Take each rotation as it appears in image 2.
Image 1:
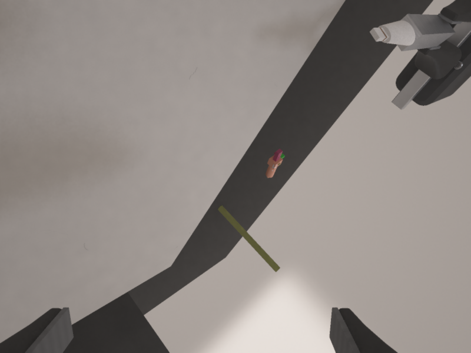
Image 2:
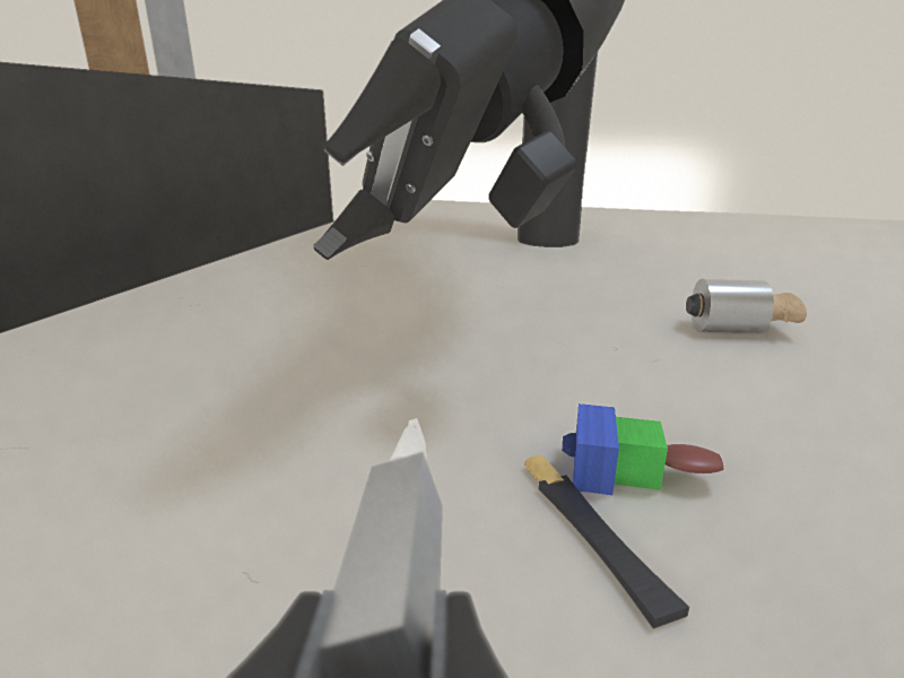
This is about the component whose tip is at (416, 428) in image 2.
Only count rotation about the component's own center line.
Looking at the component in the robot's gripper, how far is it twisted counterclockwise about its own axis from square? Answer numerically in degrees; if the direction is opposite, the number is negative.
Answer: 17.6

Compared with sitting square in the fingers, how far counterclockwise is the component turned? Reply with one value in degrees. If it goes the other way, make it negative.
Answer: 17.6
